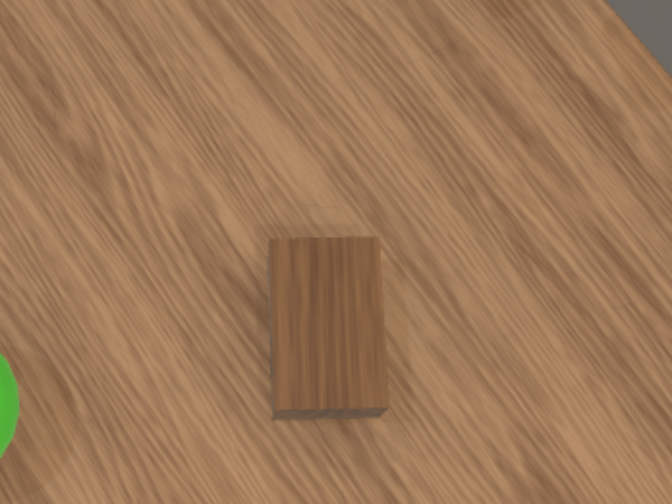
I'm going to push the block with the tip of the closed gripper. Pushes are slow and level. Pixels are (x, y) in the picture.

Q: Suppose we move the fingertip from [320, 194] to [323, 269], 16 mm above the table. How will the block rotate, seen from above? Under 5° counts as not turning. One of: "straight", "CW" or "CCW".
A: straight
